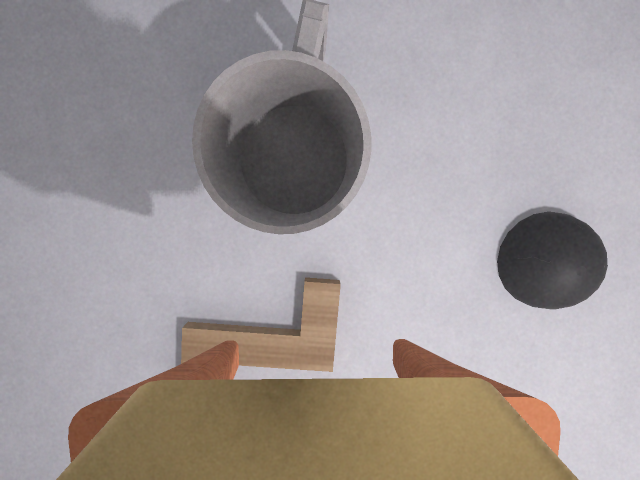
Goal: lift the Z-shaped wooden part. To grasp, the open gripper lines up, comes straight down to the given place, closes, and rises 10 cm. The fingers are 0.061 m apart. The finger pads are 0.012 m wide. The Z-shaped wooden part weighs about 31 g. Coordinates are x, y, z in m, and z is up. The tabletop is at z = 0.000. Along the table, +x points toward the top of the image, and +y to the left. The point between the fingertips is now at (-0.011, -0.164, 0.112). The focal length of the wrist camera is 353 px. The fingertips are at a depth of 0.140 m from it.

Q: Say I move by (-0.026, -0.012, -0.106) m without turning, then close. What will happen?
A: It's held firmly, and lifts cleanly.

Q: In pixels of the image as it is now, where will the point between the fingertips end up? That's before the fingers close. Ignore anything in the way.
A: (332, 319)

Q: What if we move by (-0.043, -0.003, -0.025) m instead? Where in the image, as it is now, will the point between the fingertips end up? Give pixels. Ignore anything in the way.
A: (322, 413)

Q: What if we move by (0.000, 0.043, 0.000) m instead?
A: (208, 354)

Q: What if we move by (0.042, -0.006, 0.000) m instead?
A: (332, 250)

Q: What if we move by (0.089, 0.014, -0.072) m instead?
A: (290, 144)

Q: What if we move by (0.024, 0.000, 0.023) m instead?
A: (316, 315)

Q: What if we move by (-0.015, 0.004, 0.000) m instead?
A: (307, 389)

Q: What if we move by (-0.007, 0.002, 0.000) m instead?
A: (310, 369)

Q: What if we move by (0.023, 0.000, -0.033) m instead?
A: (315, 276)
